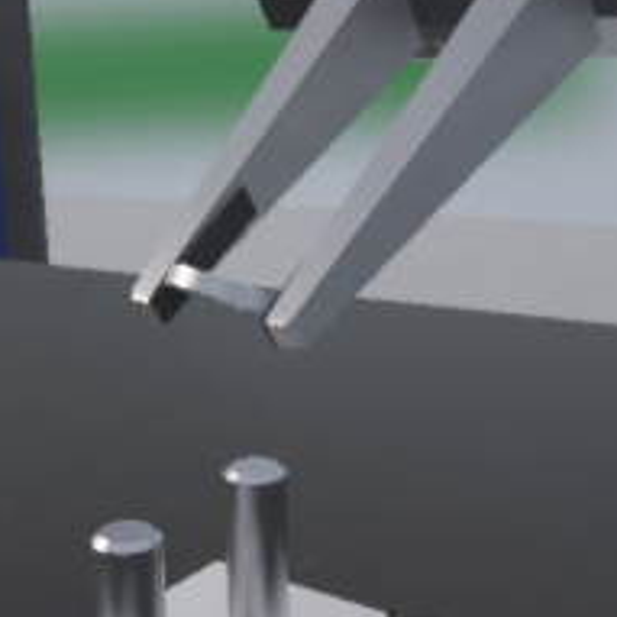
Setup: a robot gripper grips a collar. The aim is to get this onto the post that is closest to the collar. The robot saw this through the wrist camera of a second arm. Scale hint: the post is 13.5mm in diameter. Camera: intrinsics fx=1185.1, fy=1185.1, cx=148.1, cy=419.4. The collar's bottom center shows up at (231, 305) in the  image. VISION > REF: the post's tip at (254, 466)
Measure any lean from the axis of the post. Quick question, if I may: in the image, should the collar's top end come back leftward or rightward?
It should come back 20° leftward.

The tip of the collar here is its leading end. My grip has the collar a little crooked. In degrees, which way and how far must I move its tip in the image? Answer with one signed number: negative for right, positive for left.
-20°

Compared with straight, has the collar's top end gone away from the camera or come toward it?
Away

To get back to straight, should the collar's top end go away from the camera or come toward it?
Toward

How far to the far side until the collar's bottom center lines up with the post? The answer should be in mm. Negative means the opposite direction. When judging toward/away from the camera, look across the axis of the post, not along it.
-4.4

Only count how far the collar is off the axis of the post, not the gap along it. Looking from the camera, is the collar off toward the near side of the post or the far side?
Far side
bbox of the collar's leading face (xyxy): [164, 283, 299, 327]
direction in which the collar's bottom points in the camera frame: [-0.31, 0.95, 0.08]
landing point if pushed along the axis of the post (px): (236, 459)
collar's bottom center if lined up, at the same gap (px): (251, 309)
